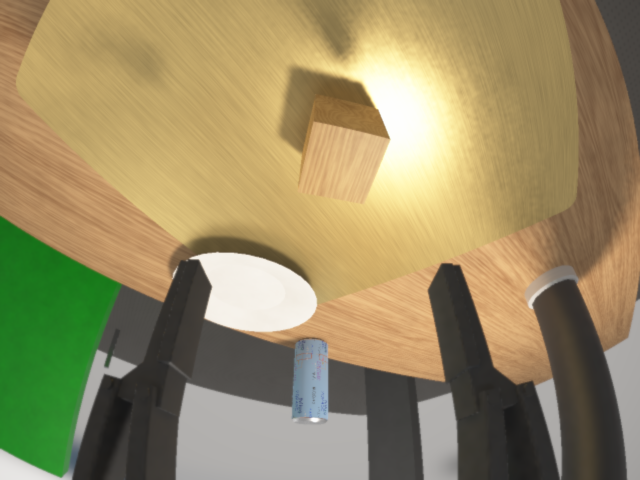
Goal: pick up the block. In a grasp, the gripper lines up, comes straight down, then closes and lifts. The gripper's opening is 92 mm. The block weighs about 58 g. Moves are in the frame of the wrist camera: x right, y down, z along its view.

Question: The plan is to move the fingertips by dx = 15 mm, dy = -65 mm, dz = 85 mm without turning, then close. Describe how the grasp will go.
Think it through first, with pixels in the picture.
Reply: Open fingertips: (274, 165) and (406, 169)
Their height above the table: 18 mm
Way in: clear.
The fingers overlap it by 27 mm from their tips.
Width at the pads: 45 mm
Once gripped, the pads press on it about 5° from head-on.
Weight: about 58 g
Center of mass: (340, 147), 19 mm horizontally from the middle of where it's gripped
The pads can hold that.
Answer: It's held firmly, and lifts cleanly.

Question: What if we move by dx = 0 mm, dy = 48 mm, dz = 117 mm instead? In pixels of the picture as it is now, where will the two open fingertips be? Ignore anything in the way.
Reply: (263, 315) and (376, 317)

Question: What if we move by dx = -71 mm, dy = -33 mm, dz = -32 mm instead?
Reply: (36, 192) and (231, 175)
